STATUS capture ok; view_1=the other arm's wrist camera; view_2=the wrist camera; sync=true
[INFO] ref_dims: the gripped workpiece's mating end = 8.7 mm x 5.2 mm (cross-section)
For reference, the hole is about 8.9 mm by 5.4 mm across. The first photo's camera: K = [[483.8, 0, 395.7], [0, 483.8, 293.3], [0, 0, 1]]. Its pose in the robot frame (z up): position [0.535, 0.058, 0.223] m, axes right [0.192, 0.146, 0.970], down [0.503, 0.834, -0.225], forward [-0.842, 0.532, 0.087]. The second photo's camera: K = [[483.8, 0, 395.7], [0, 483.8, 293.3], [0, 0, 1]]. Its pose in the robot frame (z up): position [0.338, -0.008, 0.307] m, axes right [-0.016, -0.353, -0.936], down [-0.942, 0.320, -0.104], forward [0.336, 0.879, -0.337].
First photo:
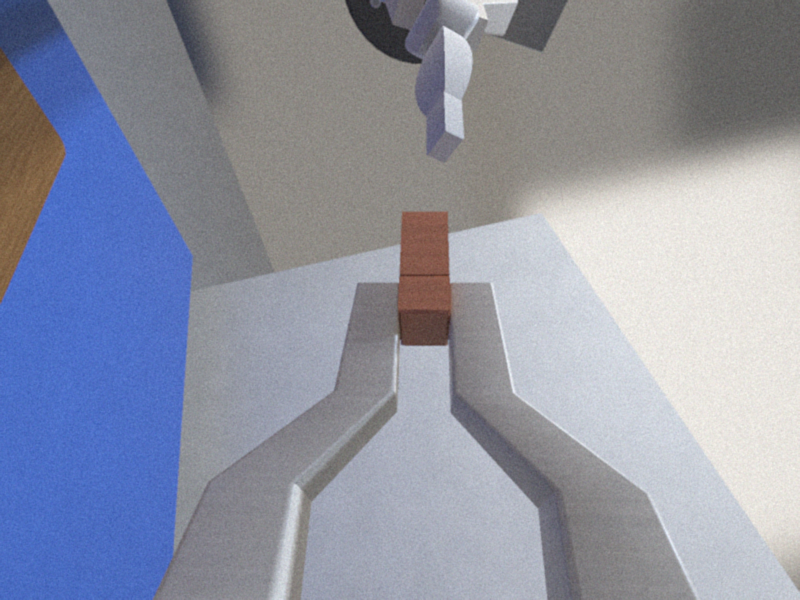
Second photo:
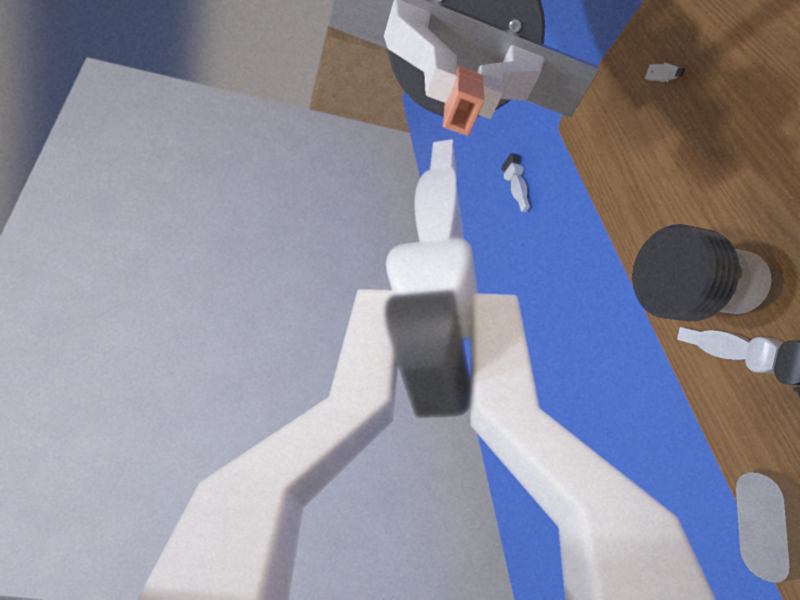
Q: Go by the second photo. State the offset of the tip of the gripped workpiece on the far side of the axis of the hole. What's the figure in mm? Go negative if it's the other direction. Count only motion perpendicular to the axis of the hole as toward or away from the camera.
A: -0.6
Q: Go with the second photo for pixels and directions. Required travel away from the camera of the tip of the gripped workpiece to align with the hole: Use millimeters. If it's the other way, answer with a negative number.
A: +0.6
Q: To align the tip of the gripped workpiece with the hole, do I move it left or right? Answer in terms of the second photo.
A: Right
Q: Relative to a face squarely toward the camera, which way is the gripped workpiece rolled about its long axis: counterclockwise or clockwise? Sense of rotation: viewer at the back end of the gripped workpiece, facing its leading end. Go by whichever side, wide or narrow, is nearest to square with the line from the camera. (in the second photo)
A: Counterclockwise
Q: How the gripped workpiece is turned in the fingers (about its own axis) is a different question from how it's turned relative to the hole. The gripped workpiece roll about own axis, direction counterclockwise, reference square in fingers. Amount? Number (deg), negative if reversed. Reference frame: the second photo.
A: +11
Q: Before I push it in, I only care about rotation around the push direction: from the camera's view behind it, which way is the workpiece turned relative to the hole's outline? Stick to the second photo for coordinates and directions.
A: Counterclockwise
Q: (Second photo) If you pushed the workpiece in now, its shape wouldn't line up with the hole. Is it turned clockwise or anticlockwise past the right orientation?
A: It's turned anticlockwise past it.
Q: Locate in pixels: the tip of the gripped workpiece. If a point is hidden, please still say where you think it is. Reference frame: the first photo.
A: (444, 147)
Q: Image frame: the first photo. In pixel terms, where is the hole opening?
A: (424, 231)
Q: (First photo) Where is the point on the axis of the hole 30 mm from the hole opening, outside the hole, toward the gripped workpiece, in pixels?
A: (425, 139)
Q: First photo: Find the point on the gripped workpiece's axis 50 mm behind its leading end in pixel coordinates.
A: (441, 39)
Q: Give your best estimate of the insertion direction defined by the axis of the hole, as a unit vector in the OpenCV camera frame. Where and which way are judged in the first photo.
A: [-0.04, 0.82, -0.57]
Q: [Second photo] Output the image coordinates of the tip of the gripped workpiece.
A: (445, 154)
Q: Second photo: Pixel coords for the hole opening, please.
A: (463, 114)
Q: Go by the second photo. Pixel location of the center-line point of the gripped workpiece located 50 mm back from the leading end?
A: (437, 271)
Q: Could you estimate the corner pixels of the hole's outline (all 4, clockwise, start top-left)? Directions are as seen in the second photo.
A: (461, 98), (477, 104), (465, 130), (450, 124)
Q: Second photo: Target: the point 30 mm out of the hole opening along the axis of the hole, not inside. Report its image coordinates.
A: (462, 159)
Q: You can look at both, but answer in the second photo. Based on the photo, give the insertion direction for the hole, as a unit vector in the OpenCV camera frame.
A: [0.10, -0.68, 0.72]
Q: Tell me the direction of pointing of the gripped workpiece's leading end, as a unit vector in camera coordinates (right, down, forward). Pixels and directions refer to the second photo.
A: [0.10, -0.68, 0.72]
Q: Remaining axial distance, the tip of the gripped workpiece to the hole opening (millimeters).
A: 28.2 mm
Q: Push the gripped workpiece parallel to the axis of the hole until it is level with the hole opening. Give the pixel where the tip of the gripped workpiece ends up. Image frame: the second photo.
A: (447, 113)
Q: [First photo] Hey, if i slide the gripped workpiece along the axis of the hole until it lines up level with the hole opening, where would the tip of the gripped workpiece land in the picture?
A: (447, 235)
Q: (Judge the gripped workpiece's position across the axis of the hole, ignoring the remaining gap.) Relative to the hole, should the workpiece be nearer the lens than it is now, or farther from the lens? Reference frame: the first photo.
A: Nearer
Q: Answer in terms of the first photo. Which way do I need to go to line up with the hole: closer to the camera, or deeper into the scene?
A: Closer to the camera.
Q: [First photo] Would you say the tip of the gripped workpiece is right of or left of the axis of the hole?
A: Right
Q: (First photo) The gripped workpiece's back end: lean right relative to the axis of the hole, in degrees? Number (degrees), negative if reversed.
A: 0
